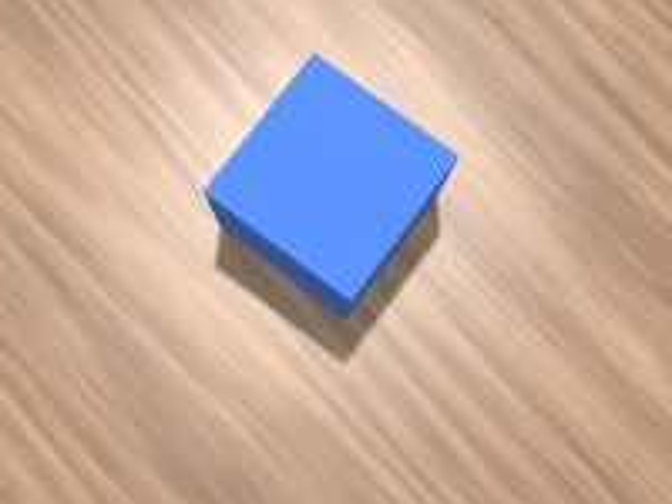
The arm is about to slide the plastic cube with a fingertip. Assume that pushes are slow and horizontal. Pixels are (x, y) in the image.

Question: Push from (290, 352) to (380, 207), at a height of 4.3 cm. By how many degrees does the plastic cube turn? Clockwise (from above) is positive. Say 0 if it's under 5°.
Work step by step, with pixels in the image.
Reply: In the image, it goes mostly up.
The center of mass is at (330, 194). Projected to the push's height, it's at (331, 182).
The push's line passes right of the center of mass.
Pushing up, right of the center of mass, turns it counterclockwise.
Answer: -42
